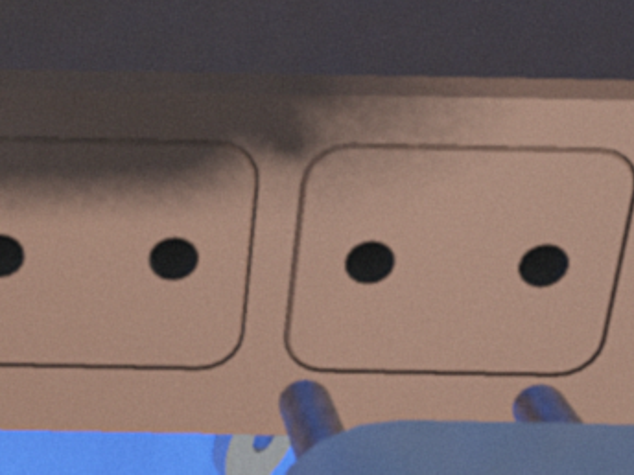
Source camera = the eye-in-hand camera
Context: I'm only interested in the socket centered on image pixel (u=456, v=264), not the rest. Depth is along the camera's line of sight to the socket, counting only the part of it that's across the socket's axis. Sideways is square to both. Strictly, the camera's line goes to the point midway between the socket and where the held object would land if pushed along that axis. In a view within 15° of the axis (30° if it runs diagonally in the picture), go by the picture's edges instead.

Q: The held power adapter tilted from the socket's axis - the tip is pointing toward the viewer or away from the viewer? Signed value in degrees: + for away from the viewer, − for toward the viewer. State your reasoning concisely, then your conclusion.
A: If it were straight, the held power adapter would be seen about 44° from end-on
It's seen about 38° from end-on
Its tail end leans 44 - 38 = 6° toward the viewer, so its tip points away from the viewer
Final answer: 6
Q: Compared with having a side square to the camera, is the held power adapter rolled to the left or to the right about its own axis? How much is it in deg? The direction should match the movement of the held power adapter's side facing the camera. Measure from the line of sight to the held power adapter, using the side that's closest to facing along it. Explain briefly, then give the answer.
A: Across its tip, its midline runs from (278, 398) to (562, 404)
Square to the camera, that would run from (292, 458) to (550, 343)
So it's rolled about 29° to the right
Final answer: Right, 29°
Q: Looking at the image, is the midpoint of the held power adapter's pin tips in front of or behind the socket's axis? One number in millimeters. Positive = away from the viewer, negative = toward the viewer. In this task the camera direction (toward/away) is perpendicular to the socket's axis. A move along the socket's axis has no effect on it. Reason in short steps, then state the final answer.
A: Tip at (419, 401), socket at (456, 264)
Gap along the axis ≈ 27.6 mm
Pushed straight in, it lands at (324, 218)
Its miss has a component of 101.4 px toward the viewer
Scale that way ≈ 7.96 px/mm
Offset = 101.4 / 7.96 = 12.7 mm
Final answer: -12.7
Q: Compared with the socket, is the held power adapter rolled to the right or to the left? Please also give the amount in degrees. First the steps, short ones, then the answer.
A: Across its tip, its midline runs from (278, 398) to (562, 404)
Matched to the socket, that would run from (278, 395) to (561, 408)
So it's rolled about 2° to the left
Final answer: Left, 2°
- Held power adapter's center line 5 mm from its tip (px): (441, 441)
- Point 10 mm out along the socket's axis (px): (497, 323)
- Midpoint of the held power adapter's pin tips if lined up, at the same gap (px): (589, 457)
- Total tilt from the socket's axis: 6°
